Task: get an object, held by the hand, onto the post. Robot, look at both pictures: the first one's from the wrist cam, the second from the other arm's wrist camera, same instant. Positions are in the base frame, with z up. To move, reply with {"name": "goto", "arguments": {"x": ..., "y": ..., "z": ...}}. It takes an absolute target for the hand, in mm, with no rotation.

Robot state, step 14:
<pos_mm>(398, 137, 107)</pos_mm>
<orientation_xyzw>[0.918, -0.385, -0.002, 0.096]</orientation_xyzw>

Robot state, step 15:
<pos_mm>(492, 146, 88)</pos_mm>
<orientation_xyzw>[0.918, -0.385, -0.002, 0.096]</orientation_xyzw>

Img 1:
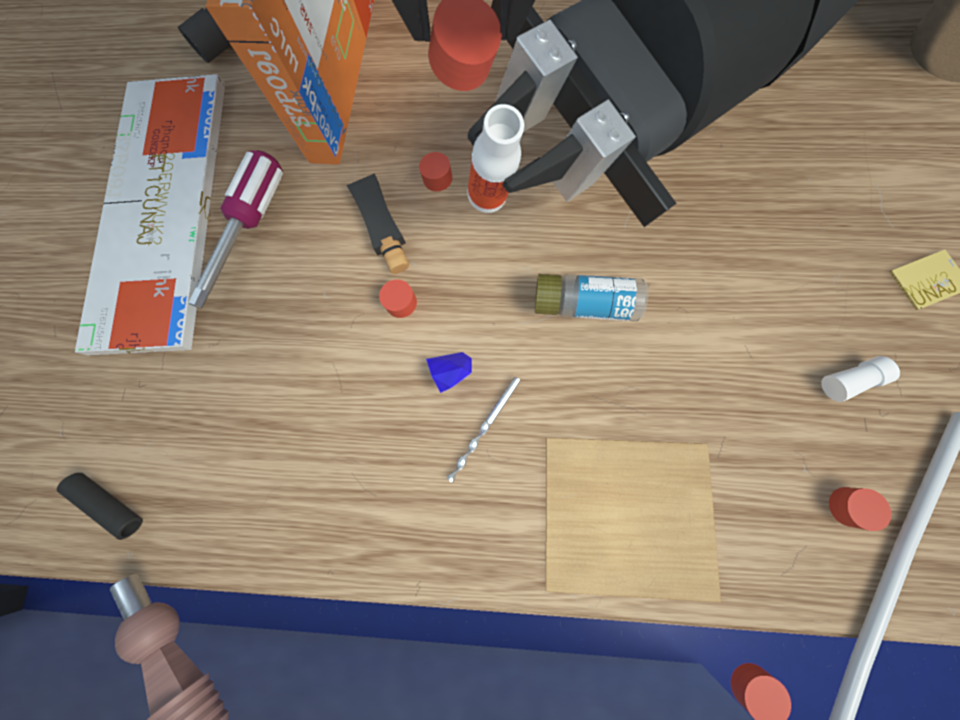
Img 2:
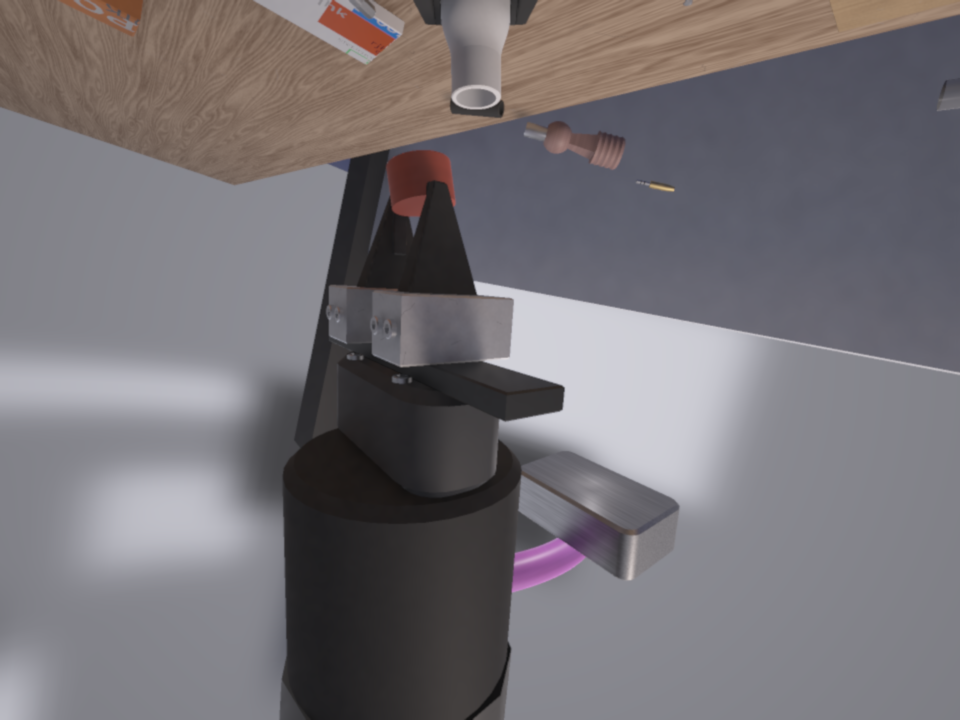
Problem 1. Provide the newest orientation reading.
[0.918, -0.385, -0.002, 0.096]

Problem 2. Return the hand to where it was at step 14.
{"name": "goto", "arguments": {"x": 398, "y": 137, "z": 107}}
